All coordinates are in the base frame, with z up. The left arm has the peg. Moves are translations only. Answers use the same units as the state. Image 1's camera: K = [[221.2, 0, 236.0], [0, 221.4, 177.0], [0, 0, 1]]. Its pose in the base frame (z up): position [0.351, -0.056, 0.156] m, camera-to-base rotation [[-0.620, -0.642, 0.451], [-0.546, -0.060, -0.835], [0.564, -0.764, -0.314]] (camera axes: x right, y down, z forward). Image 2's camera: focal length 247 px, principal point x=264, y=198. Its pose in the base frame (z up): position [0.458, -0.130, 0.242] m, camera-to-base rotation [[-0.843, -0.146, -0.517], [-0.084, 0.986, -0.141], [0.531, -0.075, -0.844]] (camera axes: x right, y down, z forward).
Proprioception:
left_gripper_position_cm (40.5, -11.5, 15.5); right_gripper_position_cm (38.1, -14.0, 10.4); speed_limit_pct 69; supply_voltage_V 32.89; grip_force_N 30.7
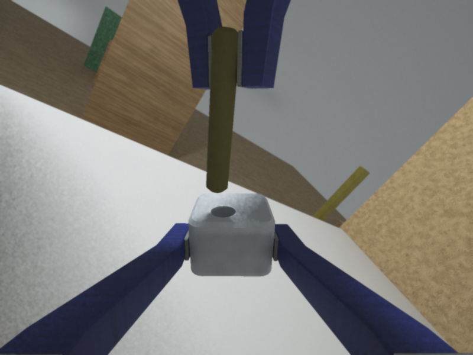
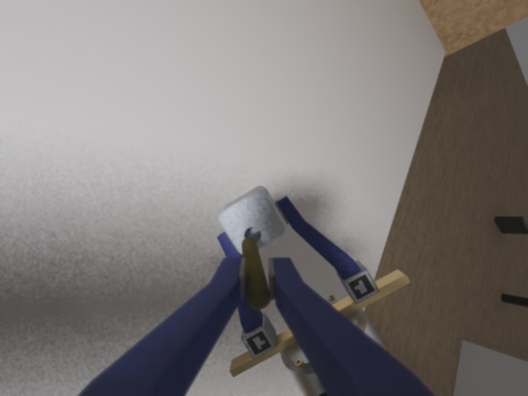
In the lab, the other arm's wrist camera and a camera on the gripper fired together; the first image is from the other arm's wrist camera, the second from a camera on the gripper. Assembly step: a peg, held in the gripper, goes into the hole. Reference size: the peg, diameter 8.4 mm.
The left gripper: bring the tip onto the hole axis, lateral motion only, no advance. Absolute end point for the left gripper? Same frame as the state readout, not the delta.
(40.4, -11.7, 15.6)
